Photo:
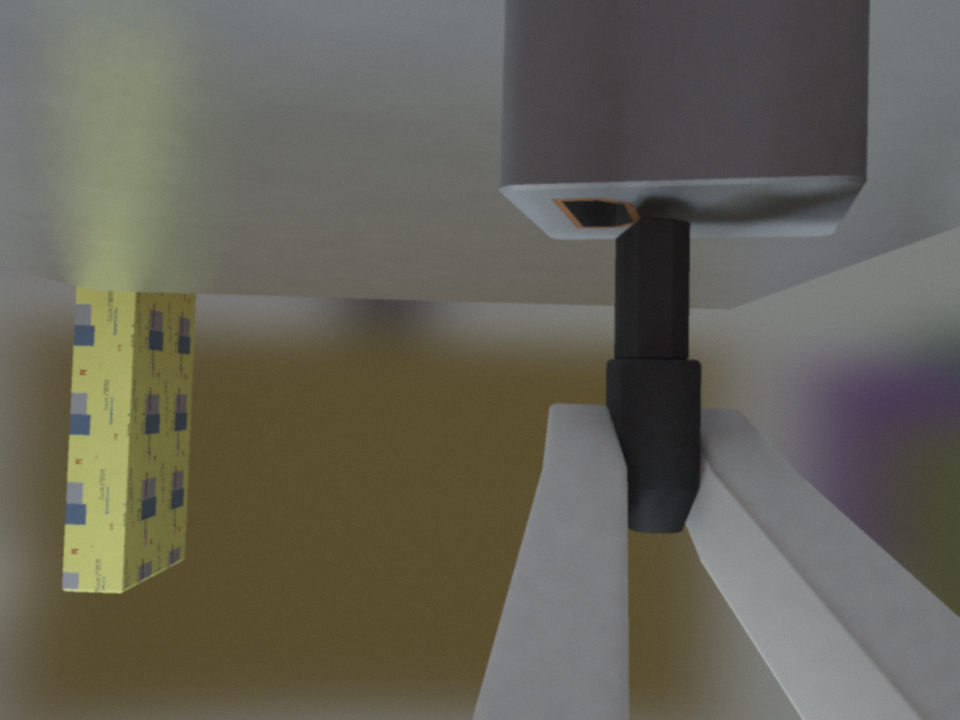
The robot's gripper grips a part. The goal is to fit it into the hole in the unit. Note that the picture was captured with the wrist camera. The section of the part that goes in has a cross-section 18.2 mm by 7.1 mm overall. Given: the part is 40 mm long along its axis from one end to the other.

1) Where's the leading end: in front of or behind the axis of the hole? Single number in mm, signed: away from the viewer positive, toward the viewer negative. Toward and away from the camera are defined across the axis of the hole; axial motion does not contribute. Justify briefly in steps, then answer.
Leading end at [652, 228], hole at [601, 214]
Gap along the axis ≈ 2.6 mm
Pushed straight in, it lands at [653, 209]
Its miss has a component of 4.4 px toward the viewer
Scale that way ≈ 1.44 px/mm
Offset = 4.4 / 1.44 = 3.1 mm
Answer: -3.1
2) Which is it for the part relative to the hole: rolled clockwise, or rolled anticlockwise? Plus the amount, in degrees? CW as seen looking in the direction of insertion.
16° clockwise
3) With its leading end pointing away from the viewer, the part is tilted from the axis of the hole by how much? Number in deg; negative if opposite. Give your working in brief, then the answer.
If it were straight, the part would be seen about 80° from end-on
It's seen about 82° from end-on
Its tail end leans 82 - 80 = 2° away from the viewer, so its leading end points toward the viewer
Answer: -2
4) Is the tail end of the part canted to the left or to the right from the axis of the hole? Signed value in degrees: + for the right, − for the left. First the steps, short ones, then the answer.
Leading end at [652, 228]
30 mm back along its center line: [650, 449]
If it were straight, that would be at [647, 450]
The difference has a component of 3.1 px to the right
At about 7.53 px/mm, that's 3.1 / 7.53 = 0.4 mm
Its tail end leans asin(0.4 / 30) = 1° that way, so its leading end points to the left
Answer: 1
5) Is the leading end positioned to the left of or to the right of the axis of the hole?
Right
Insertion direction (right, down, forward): [0.03, -1.00, 0.04]
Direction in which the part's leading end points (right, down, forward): [0.01, -1.00, 0.00]
